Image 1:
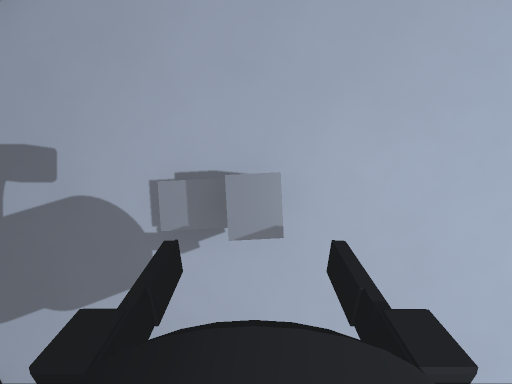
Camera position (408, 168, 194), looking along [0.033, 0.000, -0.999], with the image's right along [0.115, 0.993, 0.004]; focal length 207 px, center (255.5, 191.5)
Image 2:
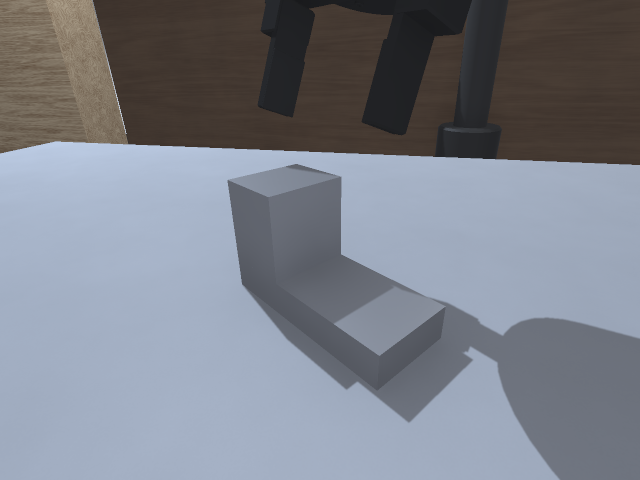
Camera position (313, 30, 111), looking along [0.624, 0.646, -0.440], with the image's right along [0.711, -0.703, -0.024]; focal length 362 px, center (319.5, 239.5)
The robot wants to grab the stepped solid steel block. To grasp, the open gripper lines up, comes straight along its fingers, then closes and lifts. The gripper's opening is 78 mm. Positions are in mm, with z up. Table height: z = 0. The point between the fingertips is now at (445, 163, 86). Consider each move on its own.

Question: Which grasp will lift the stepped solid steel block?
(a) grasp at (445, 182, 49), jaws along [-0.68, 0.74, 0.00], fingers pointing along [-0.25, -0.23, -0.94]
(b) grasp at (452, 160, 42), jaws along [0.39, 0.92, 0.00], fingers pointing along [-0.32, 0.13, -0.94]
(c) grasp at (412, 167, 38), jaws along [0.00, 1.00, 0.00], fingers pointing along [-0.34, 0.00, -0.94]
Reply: (c)

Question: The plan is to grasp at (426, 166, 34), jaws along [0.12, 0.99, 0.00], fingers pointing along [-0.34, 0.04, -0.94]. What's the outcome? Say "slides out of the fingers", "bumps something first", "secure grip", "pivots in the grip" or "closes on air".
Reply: secure grip

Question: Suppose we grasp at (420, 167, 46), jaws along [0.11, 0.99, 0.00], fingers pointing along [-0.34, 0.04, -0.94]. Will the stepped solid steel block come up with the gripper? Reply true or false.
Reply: true

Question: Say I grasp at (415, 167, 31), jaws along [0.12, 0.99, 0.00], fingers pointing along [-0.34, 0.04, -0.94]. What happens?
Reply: It's held firmly, and lifts cleanly.

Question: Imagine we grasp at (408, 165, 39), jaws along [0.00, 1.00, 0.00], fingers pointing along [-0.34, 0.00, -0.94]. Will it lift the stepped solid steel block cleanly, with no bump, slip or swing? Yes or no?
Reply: Yes

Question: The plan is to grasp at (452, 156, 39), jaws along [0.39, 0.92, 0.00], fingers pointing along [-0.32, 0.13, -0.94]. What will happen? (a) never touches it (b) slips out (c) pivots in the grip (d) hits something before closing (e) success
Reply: b
